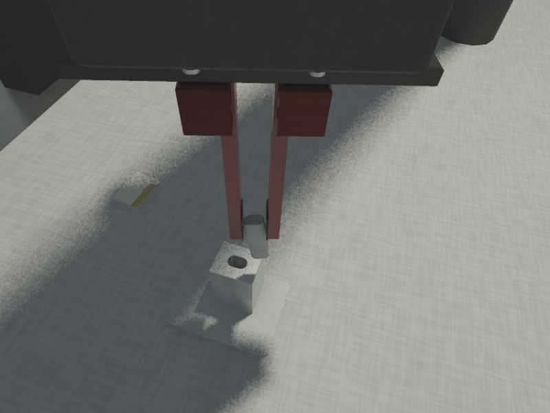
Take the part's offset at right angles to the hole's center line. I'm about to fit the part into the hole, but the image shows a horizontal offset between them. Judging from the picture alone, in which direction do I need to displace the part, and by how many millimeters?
Left, 12.9 mm.
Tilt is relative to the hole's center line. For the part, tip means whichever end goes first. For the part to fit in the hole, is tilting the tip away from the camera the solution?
No
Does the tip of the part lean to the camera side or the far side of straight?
It leans to the far side, by 5.2°.
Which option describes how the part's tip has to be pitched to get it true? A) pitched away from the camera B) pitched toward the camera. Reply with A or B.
B
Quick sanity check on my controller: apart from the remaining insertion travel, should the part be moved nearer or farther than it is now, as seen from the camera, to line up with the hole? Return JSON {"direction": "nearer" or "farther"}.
{"direction": "farther"}
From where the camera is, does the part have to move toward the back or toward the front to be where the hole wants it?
back
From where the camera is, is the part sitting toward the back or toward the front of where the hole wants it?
front
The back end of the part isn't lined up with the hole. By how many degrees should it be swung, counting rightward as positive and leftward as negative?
+6.5°
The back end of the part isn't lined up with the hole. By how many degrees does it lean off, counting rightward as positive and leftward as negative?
-6.5°
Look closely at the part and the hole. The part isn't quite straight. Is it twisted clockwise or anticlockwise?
anticlockwise
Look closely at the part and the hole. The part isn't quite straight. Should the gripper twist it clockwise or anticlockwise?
clockwise
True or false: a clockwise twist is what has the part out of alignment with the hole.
False
